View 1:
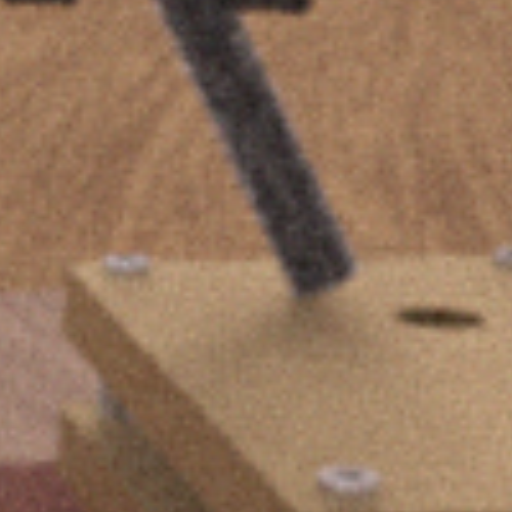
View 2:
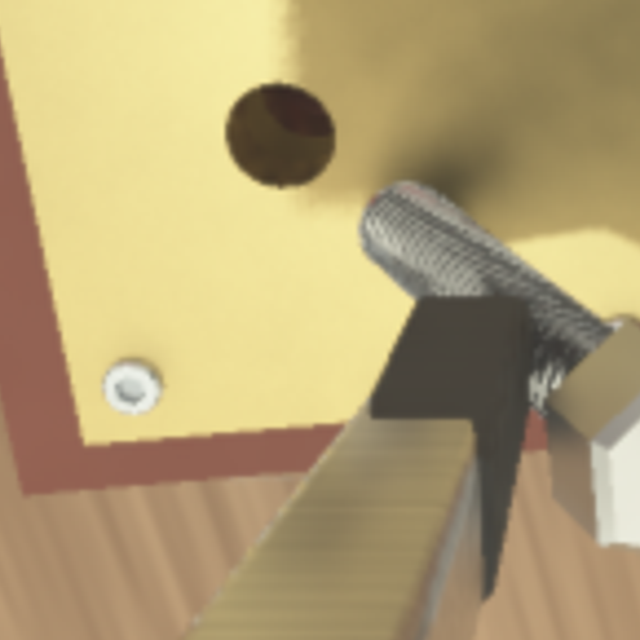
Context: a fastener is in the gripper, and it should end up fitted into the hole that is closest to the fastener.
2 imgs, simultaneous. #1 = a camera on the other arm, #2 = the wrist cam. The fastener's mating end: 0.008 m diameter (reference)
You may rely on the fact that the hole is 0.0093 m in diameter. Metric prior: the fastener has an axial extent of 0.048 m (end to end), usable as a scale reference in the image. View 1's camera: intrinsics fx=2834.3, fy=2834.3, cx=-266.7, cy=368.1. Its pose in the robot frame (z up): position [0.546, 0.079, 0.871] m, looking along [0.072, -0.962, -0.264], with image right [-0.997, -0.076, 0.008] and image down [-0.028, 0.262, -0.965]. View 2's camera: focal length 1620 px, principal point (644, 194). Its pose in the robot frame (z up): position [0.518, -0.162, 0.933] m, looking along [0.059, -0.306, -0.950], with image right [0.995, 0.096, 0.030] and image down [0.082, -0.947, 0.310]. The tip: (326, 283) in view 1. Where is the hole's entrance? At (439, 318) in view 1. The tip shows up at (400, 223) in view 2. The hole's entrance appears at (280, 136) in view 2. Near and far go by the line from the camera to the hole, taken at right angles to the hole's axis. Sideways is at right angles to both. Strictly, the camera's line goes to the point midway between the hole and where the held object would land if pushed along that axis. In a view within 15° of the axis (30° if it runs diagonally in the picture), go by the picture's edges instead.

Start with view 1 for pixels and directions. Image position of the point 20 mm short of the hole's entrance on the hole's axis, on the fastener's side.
(454, 122)
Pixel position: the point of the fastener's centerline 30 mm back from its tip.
(204, 24)
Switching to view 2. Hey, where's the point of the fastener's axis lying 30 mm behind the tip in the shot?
(559, 357)
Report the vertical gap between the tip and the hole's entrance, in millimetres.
1.8 mm
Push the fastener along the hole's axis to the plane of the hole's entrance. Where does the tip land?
(402, 216)
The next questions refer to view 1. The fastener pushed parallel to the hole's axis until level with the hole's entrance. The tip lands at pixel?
(325, 300)
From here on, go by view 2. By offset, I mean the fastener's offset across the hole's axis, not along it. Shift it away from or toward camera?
Toward
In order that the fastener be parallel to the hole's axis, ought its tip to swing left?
No
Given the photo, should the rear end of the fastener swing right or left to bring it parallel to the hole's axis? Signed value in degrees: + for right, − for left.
-25
